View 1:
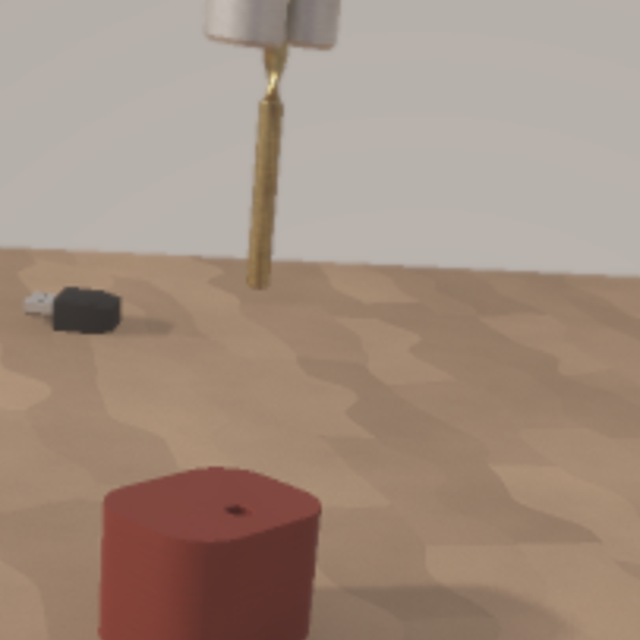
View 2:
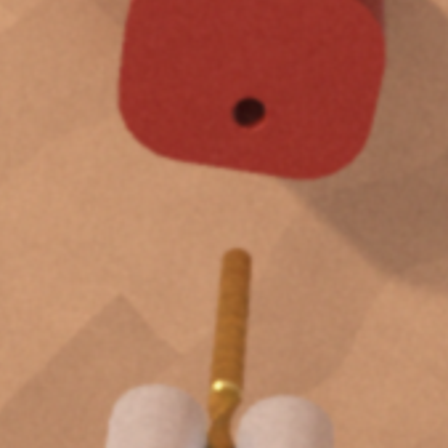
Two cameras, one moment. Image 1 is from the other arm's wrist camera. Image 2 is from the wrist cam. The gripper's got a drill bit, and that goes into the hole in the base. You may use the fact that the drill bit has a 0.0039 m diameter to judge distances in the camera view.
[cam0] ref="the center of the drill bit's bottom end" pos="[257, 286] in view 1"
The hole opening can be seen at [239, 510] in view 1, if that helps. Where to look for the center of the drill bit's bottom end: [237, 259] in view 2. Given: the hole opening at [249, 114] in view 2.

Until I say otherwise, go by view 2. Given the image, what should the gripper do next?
It's lined up and straight, so push it straight in.
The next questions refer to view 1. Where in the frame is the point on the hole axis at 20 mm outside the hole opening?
[248, 399]
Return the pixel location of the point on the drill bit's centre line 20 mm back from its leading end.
[267, 161]
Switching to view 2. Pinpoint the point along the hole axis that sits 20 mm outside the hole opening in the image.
[243, 183]
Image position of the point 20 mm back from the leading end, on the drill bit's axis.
[229, 351]
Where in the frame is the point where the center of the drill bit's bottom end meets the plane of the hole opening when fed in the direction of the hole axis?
[249, 115]
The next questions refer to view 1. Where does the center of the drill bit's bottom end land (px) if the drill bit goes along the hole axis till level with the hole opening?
[240, 510]
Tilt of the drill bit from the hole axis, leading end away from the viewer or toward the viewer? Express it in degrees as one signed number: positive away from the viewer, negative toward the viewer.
0.0
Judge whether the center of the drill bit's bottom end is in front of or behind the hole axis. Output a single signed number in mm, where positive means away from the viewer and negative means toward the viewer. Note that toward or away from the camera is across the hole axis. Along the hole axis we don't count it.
-0.1
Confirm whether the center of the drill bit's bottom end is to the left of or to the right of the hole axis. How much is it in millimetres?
0.1 mm right
